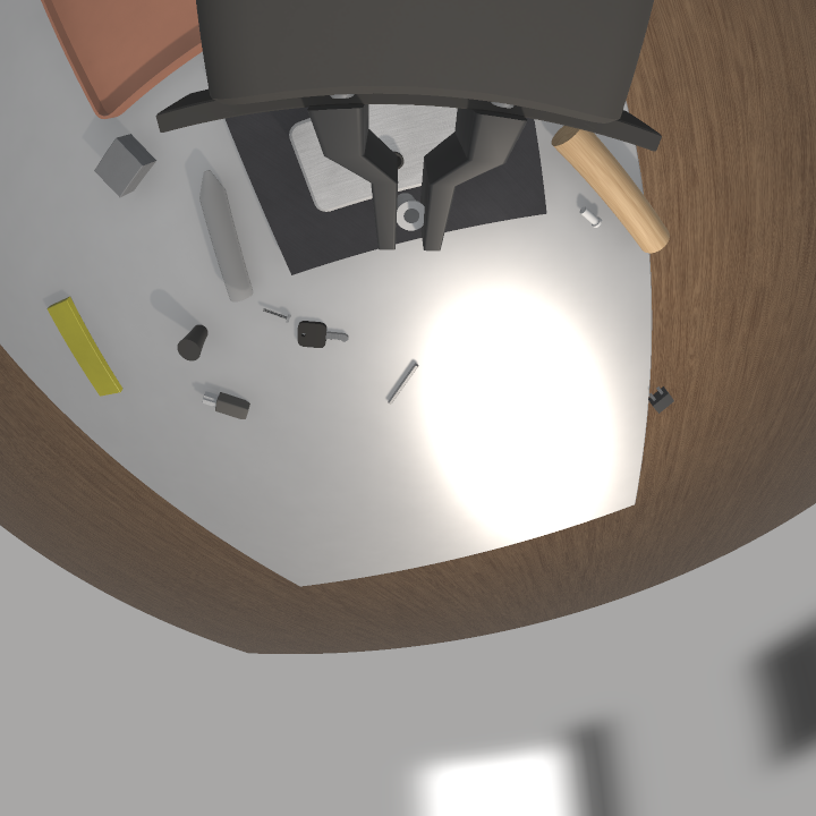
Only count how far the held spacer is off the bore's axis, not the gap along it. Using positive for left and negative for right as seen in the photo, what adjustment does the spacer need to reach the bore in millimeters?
+2.1 mm

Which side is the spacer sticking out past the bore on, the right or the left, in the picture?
right

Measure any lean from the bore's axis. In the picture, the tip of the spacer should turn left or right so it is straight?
right

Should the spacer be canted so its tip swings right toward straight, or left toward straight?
Right

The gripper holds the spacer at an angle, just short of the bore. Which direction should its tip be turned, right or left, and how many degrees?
Right, 4.4 degrees

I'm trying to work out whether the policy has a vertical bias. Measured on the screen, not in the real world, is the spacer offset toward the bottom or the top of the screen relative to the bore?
Bottom

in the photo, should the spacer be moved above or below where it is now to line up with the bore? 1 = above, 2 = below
1

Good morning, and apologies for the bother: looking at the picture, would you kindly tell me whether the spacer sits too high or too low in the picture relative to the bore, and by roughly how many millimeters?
Too low, by 4.4 mm
